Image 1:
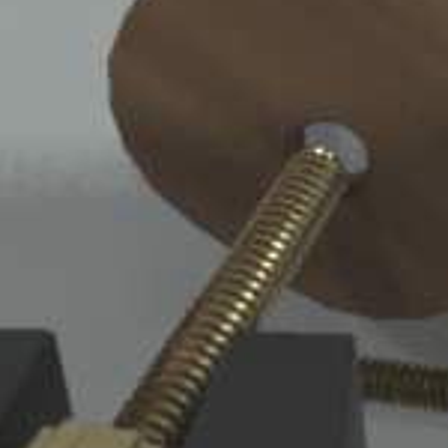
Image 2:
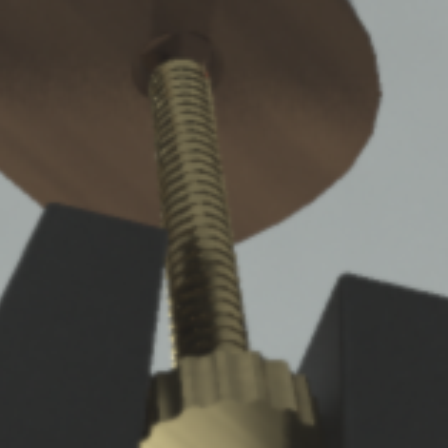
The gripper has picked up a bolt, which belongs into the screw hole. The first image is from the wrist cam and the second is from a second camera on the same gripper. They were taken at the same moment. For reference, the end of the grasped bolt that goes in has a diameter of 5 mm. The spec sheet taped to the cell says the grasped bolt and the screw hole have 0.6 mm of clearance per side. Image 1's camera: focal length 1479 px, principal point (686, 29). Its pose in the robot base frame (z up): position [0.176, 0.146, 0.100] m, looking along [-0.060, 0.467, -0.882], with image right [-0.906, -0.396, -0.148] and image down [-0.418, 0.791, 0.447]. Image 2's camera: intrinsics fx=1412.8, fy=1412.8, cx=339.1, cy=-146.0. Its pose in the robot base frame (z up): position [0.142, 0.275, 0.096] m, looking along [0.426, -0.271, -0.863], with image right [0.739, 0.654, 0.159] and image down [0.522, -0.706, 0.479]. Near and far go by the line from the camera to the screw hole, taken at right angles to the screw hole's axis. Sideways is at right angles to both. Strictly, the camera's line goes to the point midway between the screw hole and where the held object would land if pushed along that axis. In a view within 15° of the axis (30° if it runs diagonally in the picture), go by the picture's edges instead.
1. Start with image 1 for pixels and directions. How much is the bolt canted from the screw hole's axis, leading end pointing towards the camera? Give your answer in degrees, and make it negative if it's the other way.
2
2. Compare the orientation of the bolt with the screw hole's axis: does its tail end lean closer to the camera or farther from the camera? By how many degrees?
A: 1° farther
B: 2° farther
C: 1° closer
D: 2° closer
B
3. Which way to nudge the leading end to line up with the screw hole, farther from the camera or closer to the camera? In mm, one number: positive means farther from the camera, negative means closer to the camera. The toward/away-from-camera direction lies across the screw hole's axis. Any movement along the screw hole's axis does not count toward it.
0.0
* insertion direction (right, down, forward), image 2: [-0.16, -0.48, 0.86]
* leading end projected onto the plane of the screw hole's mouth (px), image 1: (328, 159)
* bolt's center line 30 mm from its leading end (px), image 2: (212, 362)
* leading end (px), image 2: (179, 81)
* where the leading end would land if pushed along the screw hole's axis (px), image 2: (178, 68)
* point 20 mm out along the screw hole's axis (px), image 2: (195, 242)
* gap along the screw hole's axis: 1.7 mm
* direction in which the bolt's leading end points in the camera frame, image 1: [0.15, -0.48, 0.87]
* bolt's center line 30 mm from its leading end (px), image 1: (149, 437)
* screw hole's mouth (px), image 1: (328, 159)
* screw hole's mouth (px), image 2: (178, 68)
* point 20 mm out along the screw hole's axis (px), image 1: (224, 309)
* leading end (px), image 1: (320, 171)
